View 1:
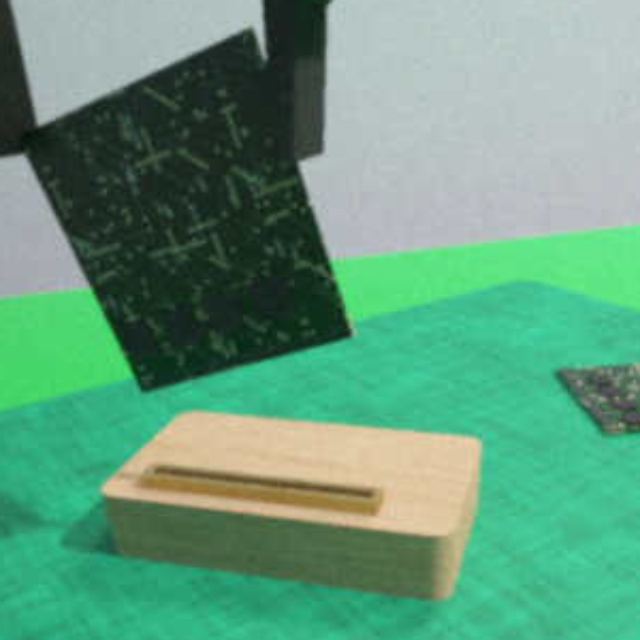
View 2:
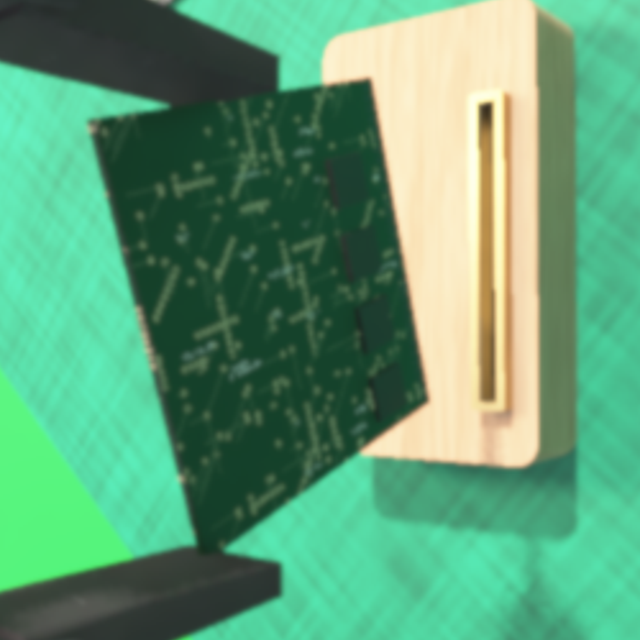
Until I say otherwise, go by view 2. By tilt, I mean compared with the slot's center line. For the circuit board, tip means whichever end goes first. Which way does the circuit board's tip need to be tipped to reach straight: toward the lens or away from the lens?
Toward the lens, by 3°.
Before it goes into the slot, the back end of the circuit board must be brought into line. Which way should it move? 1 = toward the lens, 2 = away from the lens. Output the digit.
2
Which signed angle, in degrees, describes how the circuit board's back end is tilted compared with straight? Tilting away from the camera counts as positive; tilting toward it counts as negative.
-3°
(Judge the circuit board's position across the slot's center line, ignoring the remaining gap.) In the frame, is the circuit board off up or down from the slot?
down
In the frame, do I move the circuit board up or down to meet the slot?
up
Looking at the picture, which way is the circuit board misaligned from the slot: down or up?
Down
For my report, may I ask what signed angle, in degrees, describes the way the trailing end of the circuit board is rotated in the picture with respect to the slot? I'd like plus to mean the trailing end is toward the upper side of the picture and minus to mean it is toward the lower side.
-17°
